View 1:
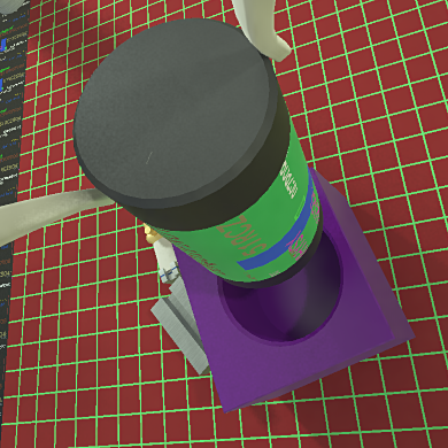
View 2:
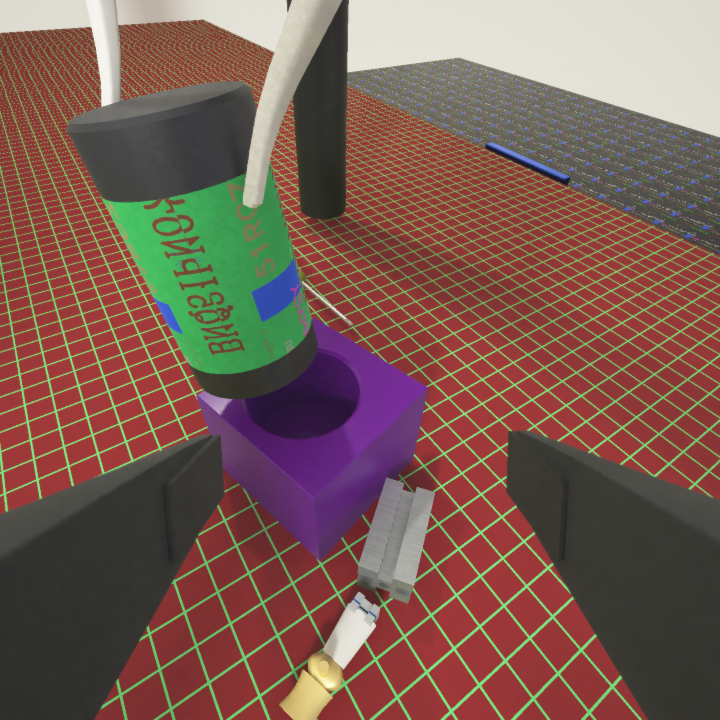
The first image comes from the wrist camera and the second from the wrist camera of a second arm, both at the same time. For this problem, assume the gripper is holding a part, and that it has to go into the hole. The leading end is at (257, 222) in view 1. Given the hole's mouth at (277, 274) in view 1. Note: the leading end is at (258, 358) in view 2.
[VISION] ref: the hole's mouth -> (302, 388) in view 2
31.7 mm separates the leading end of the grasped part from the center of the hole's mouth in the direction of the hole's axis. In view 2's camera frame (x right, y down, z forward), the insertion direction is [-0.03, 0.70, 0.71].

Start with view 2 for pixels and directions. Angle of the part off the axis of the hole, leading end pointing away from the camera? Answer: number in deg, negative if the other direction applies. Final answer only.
-8
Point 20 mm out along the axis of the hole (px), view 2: (300, 364)
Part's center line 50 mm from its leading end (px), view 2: (224, 270)
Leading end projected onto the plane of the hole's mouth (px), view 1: (280, 233)
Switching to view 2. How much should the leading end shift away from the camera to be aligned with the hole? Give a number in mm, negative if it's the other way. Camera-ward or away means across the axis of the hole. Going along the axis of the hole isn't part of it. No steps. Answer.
2.5
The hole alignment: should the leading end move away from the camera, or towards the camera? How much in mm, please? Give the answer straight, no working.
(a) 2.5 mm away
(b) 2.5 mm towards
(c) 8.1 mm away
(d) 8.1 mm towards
a
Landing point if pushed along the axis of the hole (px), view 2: (266, 398)
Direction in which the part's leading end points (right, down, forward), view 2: [0.15, 0.76, 0.63]
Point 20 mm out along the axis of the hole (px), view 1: (262, 270)
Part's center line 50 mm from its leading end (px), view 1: (229, 184)
